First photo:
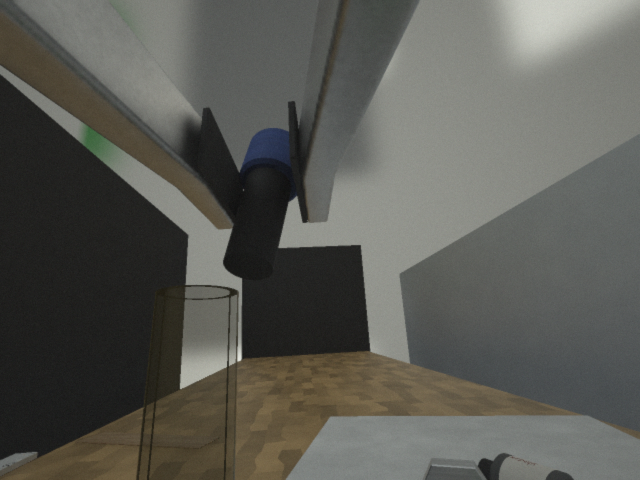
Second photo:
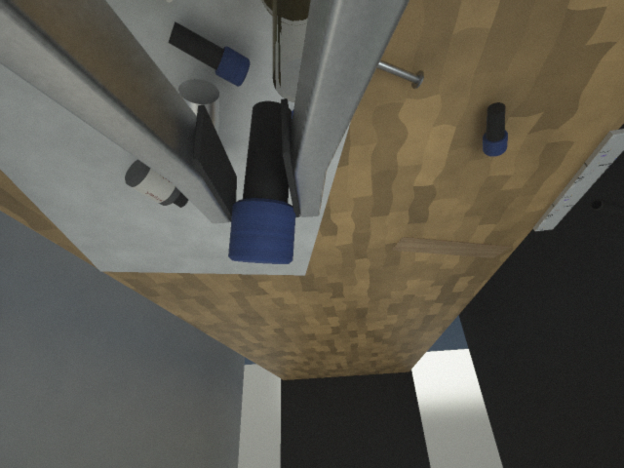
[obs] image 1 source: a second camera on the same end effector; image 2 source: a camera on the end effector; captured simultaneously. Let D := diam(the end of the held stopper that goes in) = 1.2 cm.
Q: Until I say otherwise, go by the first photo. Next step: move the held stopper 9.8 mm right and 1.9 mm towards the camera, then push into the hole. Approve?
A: Not yet. That move goes the wrong way. Tilt the held stopper's back end 12.7 degrees left and 16.6 degrees towards the camera, pivoting on its tip. Move the held stopper 9.8 mm left and 1.9 mm towards the camera. Then push it straight in.
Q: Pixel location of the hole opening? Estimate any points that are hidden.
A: [198, 293]
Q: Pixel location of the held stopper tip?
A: [248, 266]
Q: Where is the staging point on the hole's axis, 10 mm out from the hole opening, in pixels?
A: [201, 245]
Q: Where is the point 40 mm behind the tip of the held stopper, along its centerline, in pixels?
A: [276, 155]
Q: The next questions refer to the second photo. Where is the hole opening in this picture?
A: [301, 79]
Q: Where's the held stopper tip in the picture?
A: [272, 111]
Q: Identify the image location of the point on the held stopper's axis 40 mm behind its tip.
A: [261, 254]
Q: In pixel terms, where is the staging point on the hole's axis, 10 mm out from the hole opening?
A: [302, 105]
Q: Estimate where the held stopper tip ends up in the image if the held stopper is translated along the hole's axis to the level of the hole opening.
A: [272, 97]
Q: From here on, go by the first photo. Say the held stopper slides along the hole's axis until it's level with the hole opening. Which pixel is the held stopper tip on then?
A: [247, 294]
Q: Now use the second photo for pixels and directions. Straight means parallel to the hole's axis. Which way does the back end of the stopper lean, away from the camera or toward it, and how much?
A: Away from the camera, 20.1 degrees.
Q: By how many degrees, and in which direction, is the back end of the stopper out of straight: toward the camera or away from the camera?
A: 20.1°, away from the camera
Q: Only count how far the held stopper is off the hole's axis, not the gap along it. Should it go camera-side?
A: Yes.
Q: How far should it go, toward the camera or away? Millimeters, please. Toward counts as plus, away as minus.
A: +5.6 mm
